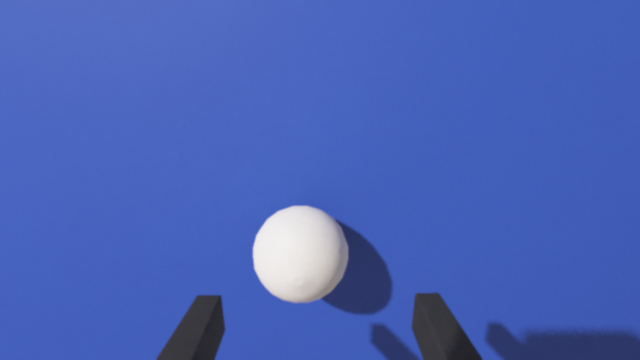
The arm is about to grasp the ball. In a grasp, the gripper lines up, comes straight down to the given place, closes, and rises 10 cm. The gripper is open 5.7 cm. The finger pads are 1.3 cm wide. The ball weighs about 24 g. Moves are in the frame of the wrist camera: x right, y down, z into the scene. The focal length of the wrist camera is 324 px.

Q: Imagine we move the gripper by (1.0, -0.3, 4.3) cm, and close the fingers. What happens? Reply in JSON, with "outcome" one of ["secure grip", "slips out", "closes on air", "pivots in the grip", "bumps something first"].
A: {"outcome": "bumps something first"}

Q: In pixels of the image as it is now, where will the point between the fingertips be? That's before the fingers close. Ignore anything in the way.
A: (341, 265)
